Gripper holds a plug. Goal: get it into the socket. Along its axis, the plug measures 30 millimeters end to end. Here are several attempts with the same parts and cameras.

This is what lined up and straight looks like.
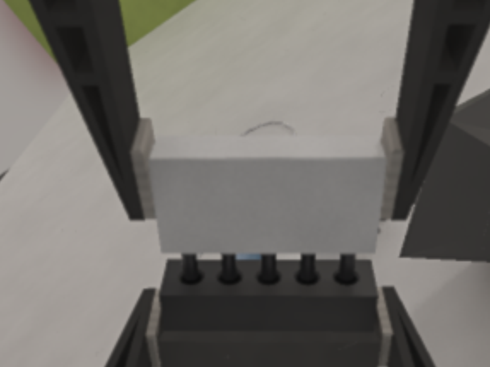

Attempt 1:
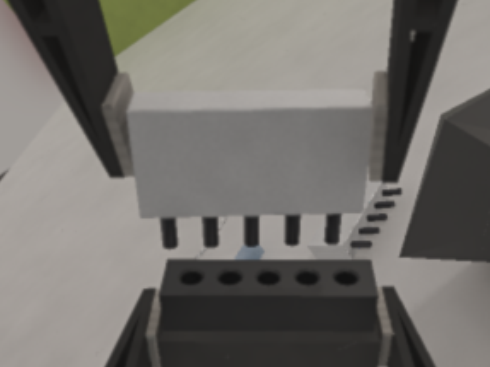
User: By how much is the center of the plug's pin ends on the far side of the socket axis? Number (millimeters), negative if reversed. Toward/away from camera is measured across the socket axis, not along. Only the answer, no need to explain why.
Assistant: 0.1
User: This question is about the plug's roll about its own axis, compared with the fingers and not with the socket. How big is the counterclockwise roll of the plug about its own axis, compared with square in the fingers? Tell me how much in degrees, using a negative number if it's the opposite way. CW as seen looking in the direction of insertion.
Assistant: 11
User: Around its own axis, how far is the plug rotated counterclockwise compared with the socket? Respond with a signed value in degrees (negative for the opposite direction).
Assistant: 5
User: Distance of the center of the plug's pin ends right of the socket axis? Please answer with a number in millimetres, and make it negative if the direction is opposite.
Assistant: -3.3
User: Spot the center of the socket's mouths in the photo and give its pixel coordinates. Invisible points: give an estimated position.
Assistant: (268, 276)
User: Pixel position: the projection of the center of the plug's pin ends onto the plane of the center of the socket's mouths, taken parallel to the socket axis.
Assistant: (252, 276)

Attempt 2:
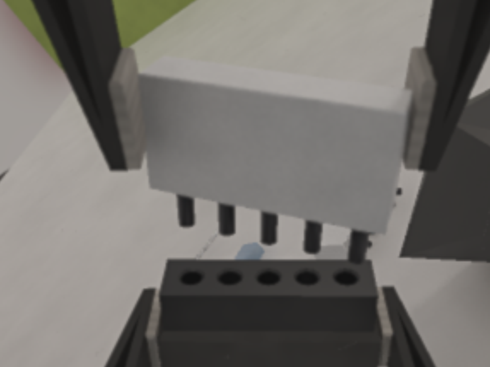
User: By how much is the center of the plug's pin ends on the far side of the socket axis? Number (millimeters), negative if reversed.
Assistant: -8.5
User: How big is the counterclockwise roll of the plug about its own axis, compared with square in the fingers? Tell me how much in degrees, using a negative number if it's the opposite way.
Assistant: -17
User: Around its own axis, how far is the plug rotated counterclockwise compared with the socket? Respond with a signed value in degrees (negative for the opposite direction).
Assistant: -17
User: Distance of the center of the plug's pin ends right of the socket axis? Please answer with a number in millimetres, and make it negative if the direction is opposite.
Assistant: 0.1
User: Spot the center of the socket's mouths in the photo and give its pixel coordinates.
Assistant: (268, 276)
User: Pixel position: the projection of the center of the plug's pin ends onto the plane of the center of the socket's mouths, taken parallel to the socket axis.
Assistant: (269, 304)

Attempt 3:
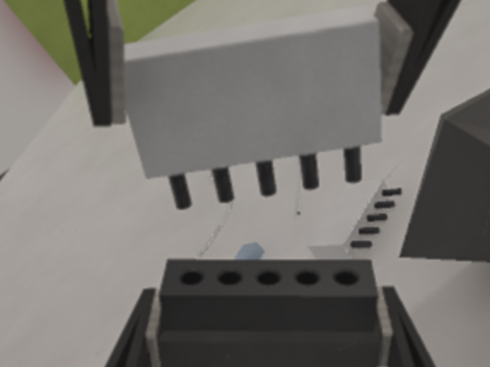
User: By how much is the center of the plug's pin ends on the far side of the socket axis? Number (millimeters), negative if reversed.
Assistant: 0.0
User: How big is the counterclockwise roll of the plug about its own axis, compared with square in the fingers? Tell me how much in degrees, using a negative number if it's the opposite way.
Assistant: -14
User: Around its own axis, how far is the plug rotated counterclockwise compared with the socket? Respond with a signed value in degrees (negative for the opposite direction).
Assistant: 5
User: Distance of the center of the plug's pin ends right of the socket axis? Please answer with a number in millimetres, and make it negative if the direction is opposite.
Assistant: 0.2
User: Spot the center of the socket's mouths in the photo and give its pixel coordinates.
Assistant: (268, 276)
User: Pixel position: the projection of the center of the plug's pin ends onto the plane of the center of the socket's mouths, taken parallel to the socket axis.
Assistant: (269, 276)

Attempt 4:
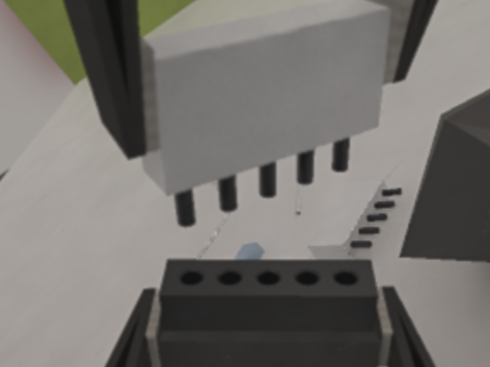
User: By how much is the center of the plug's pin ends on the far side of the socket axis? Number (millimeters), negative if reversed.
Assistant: -4.6
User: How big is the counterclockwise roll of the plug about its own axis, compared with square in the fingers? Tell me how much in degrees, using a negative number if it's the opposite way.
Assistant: 0
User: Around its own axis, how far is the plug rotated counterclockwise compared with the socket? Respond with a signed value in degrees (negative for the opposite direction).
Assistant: 33
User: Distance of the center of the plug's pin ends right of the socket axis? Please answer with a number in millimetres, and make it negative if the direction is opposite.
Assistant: 0.0
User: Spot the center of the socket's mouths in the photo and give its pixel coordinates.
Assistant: (268, 276)
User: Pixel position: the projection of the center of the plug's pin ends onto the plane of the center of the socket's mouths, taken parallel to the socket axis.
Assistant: (268, 291)

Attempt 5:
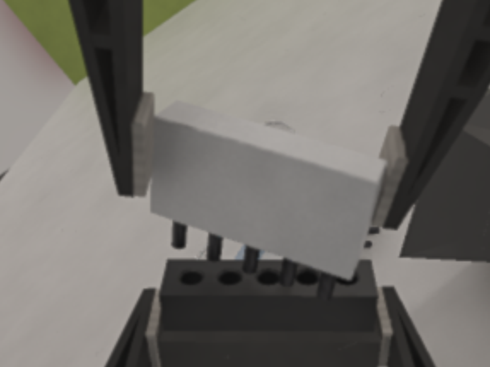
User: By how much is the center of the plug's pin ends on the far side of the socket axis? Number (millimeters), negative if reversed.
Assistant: -0.7
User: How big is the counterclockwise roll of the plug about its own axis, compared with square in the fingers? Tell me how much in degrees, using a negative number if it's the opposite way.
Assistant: -20
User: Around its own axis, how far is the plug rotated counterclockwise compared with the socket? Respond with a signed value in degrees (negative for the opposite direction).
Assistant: -20
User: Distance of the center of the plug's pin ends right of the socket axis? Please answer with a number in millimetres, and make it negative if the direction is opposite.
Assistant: -3.9
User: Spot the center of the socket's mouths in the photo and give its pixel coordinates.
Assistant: (268, 276)
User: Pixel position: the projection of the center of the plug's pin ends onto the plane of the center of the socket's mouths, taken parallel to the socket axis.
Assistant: (249, 279)

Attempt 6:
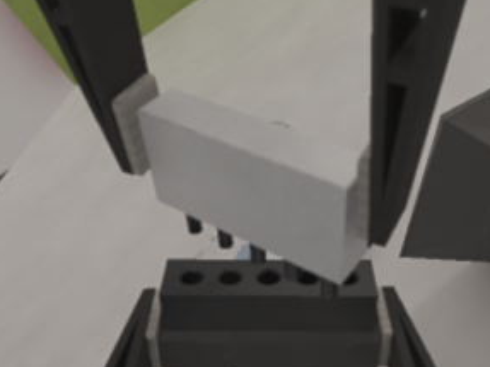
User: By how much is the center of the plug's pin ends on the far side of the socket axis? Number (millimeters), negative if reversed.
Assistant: -3.0
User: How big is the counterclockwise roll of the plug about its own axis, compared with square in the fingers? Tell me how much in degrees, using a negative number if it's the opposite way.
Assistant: -7
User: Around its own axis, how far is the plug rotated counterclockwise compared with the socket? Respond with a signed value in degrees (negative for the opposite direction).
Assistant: -34
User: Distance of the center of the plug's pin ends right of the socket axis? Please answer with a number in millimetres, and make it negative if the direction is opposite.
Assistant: -2.0
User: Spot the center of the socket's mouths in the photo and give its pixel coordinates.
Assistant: (268, 276)
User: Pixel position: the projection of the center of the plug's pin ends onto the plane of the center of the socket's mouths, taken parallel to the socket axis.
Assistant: (259, 286)

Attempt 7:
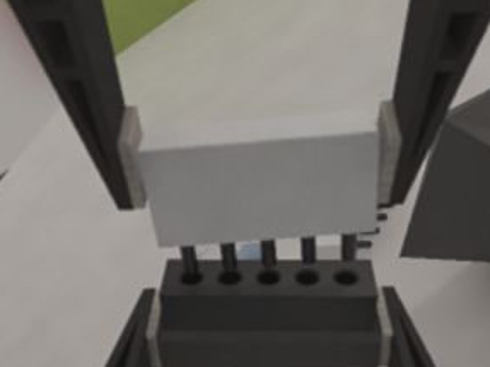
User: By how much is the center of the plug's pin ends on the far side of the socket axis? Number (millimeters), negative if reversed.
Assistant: -0.1
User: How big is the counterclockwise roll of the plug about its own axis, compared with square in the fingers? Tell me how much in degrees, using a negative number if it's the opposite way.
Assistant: 0
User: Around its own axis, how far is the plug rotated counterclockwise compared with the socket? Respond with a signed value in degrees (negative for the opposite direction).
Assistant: 2
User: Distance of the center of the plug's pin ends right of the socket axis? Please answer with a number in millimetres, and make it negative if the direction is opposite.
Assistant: 0.2
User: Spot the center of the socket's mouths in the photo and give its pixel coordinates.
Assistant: (268, 276)
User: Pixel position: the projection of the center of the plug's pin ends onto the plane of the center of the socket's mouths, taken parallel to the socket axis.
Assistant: (269, 276)
